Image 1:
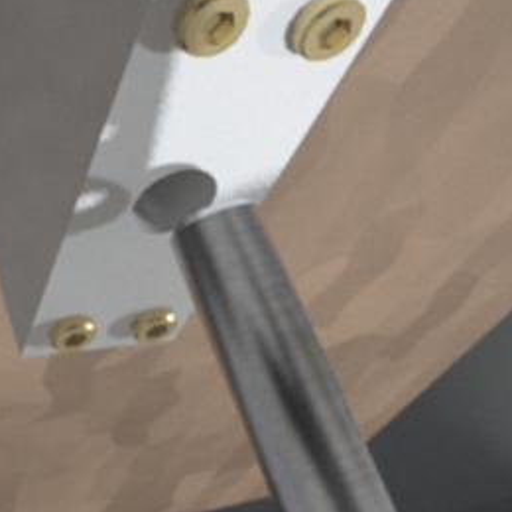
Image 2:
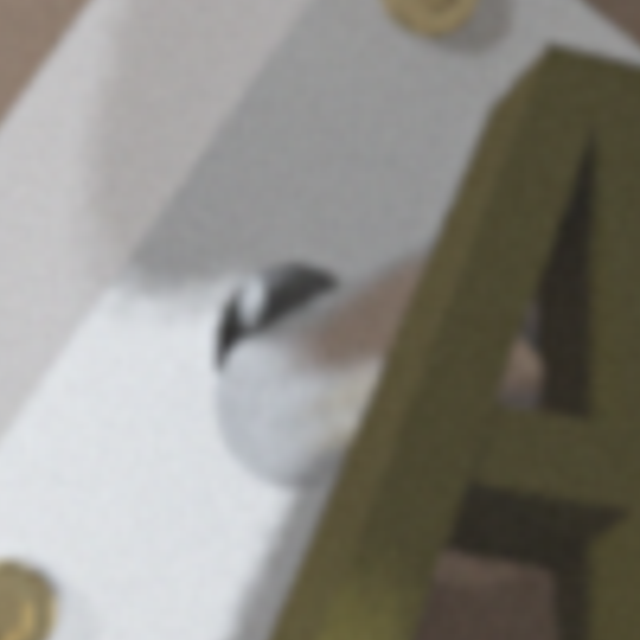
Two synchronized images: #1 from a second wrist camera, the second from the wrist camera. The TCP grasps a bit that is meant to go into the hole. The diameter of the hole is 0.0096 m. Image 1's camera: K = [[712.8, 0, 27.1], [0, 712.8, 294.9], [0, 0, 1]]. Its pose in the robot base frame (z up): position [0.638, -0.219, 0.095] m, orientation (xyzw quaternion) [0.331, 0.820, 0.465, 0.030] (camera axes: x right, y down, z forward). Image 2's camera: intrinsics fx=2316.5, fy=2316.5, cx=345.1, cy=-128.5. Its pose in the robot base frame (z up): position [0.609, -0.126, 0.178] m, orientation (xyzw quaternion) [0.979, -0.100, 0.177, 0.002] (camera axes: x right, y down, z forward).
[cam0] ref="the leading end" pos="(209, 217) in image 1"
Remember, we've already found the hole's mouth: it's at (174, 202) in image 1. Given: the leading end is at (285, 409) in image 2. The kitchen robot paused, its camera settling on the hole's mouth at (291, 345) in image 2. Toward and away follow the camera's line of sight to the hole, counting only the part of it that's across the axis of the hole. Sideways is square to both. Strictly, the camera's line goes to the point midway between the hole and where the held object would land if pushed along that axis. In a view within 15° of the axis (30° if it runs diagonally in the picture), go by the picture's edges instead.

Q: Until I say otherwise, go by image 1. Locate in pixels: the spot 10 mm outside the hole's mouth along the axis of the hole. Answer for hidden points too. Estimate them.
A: (213, 275)
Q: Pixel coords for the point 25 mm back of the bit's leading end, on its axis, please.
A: (316, 467)
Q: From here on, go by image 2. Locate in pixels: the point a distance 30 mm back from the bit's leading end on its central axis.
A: (532, 298)
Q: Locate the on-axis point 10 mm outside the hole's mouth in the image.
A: (351, 374)
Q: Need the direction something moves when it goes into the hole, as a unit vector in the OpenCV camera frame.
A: [-0.35, 0.03, 0.94]
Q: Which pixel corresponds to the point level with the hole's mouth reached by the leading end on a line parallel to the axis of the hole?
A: (255, 392)
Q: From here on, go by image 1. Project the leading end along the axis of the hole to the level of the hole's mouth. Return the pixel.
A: (188, 179)
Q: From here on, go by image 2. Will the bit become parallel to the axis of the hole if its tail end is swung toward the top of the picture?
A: No
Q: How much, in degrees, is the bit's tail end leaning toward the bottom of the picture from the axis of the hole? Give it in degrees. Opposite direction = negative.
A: -19.0
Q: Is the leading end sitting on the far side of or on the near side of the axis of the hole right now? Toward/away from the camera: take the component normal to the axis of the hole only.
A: Near side
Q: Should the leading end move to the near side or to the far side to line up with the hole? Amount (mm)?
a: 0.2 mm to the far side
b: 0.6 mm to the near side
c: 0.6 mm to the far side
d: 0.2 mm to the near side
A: c
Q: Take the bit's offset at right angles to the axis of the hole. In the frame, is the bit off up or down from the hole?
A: down
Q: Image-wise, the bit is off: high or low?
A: Low
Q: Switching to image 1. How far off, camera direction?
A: 2.4 mm too close to the camera.
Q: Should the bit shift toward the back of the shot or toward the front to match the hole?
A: Toward the back
